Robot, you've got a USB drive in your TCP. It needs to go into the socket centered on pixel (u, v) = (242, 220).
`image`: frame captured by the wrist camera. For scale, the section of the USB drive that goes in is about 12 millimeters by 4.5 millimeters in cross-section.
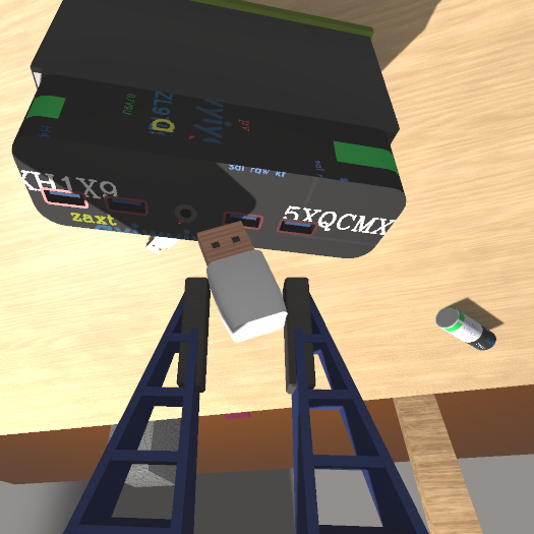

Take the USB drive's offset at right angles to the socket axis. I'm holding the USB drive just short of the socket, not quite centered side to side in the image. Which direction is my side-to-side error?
Leftward.
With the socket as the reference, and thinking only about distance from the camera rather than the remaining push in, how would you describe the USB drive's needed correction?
Further from the camera
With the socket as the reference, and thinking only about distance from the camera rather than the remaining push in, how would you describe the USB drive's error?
Closer to the camera than the target
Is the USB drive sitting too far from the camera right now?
No
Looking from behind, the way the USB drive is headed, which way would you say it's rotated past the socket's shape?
Counterclockwise.
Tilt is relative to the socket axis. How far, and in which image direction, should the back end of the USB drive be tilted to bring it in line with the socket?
19° to the left
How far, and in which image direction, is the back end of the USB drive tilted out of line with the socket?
19° to the right
